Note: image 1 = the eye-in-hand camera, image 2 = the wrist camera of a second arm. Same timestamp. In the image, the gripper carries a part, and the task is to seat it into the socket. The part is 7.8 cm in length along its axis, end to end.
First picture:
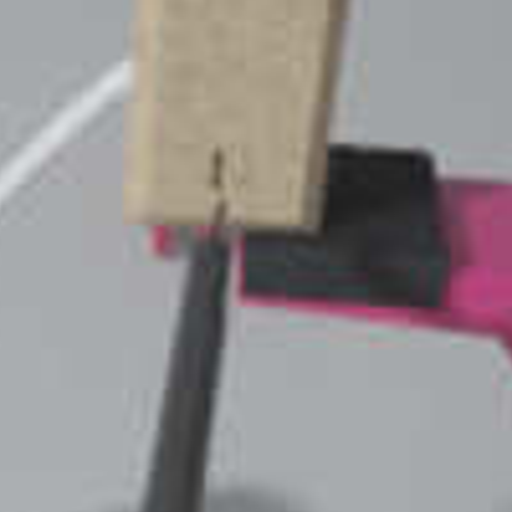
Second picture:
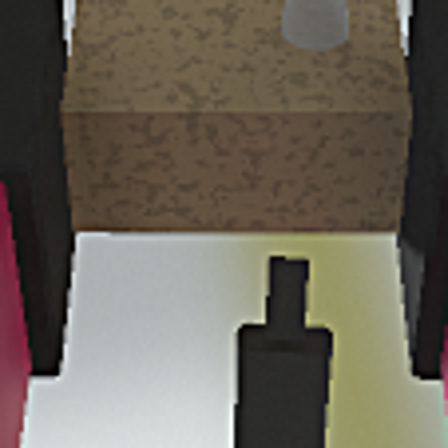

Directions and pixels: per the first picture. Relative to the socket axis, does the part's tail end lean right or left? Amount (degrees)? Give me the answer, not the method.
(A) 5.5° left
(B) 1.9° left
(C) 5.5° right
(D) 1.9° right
A
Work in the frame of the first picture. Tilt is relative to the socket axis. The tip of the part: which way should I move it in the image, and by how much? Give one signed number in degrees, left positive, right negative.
5.5°
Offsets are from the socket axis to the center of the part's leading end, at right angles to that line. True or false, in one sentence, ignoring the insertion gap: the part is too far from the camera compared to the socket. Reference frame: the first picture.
False, it is not too far from the camera.
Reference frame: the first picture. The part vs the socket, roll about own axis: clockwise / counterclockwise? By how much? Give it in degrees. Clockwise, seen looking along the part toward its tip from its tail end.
Hard to tell from this view: somewhere between 18.0° clockwise and 11.0° counterclockwise. A closer look or another angle would help.
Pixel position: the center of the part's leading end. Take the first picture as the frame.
(220, 218)
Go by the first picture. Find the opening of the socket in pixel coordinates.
(217, 170)
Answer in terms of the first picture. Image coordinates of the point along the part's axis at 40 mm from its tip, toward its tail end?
(180, 465)
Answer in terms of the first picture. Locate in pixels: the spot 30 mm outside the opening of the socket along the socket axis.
(223, 333)
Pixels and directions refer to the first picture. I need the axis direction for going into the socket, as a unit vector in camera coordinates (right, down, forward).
[0.02, -0.68, 0.73]
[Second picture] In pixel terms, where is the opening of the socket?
(308, 165)
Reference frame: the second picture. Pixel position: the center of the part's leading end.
(288, 259)
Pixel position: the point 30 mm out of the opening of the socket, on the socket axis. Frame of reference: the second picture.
(299, 373)
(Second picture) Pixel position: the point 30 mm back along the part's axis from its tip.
(280, 424)
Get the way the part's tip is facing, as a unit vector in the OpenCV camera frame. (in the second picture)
[0.01, -0.70, -0.72]
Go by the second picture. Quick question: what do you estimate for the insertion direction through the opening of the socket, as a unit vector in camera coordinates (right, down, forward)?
[0.00, -0.76, -0.65]
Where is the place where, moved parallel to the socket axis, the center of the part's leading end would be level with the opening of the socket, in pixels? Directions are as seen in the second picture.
(292, 165)
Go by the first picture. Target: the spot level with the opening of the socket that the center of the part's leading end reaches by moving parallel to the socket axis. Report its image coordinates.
(218, 155)
